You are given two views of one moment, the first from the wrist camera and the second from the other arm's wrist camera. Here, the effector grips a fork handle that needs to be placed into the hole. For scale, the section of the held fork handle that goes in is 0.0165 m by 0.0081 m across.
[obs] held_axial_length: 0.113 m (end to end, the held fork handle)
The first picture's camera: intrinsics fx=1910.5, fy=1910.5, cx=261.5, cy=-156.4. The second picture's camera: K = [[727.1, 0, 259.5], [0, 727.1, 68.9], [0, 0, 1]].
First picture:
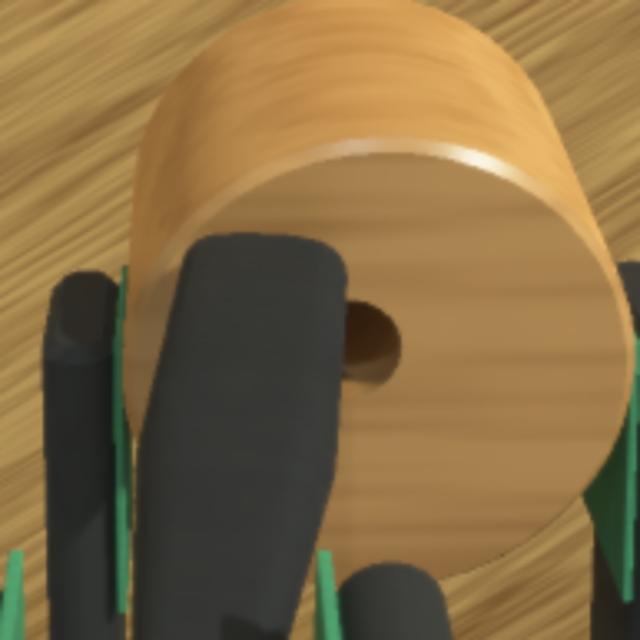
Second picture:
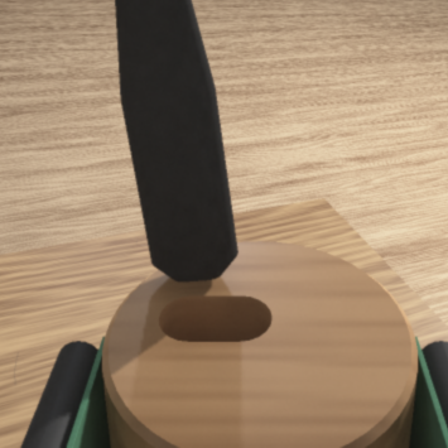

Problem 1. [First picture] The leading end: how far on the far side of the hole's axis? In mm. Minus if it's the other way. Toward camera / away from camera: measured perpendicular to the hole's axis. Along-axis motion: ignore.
-12
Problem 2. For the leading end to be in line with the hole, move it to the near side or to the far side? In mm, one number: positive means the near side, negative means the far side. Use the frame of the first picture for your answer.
-12
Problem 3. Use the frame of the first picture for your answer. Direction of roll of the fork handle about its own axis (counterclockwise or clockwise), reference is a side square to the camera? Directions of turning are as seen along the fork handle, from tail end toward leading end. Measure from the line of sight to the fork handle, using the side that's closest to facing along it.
Counterclockwise
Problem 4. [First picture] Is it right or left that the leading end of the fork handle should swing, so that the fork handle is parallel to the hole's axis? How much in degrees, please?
Left, 6°
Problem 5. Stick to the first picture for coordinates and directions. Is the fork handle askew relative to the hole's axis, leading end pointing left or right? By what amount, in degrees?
Right, 6°
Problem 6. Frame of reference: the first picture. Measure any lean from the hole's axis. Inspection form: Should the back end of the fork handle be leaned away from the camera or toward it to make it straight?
The back end should be leaned 3° away from the camera.
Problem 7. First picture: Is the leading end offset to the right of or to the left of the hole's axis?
Left
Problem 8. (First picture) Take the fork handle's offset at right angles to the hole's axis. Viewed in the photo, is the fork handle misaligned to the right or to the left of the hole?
Left
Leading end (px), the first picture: (266, 255)
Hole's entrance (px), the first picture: (305, 350)
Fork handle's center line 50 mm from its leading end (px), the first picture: (221, 555)
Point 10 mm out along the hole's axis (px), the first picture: (311, 405)
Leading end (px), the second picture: (197, 273)
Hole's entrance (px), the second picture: (215, 317)
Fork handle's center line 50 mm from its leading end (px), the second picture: (156, 22)
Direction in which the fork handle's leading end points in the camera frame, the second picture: [0.11, 0.93, 0.35]
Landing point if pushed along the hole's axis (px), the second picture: (197, 276)
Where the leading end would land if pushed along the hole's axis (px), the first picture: (266, 252)
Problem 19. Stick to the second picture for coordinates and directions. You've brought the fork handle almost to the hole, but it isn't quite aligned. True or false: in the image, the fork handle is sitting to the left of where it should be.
True
